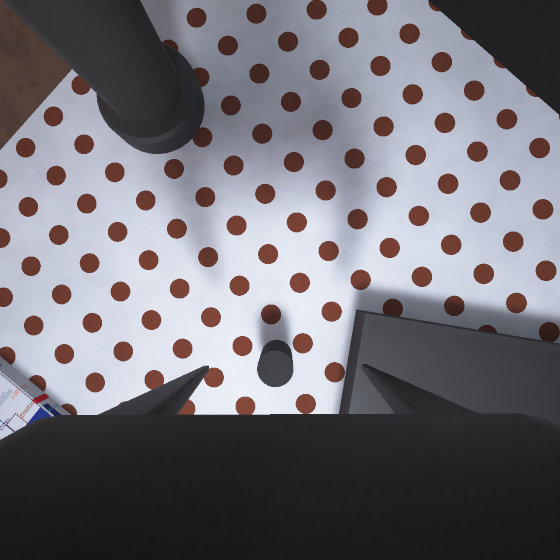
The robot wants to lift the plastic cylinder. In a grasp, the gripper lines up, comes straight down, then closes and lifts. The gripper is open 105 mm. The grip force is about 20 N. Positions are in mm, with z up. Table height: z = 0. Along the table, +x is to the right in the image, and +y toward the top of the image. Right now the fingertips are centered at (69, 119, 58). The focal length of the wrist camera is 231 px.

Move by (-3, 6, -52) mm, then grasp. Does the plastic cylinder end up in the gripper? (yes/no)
no

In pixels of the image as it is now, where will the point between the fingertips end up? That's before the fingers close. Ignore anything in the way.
(280, 339)

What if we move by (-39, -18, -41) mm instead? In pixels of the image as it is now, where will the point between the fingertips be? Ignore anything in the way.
(239, 370)

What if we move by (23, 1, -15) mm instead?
(314, 359)
